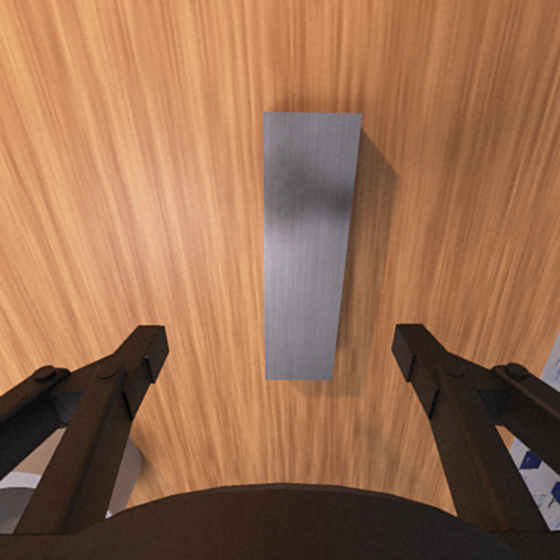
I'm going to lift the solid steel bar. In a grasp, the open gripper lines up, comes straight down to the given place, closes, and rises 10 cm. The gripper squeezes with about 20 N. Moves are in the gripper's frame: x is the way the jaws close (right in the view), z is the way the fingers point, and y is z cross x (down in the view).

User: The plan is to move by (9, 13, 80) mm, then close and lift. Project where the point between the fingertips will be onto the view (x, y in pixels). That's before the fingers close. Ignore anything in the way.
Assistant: (295, 267)

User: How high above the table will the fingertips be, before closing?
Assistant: 12 mm

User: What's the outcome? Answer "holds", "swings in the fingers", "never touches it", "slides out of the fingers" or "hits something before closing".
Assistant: holds
